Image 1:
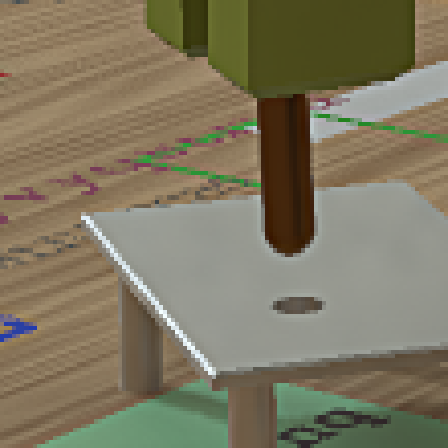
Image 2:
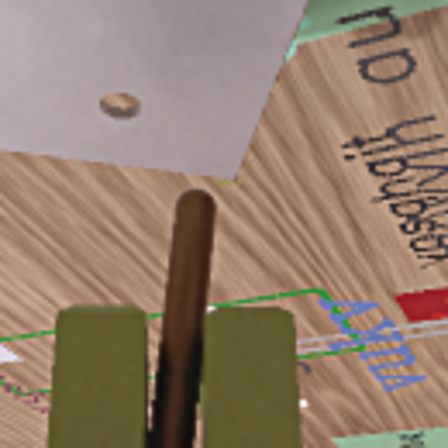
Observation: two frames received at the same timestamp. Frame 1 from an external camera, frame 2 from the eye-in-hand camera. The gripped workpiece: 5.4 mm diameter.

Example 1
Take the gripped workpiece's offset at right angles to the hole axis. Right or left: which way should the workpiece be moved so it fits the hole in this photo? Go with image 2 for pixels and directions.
left
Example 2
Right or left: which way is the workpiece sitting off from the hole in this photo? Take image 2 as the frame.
right
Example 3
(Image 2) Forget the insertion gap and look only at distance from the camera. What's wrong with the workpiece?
Too far from the camera.
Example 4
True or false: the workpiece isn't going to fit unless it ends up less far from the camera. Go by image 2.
True
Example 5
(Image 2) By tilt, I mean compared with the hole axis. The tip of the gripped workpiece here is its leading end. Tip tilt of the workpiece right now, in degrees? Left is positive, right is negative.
-3°
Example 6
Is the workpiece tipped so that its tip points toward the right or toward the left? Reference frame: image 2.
Its tip points toward the right.
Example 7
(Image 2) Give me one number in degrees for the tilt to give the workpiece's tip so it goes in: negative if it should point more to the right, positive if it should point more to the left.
+3°
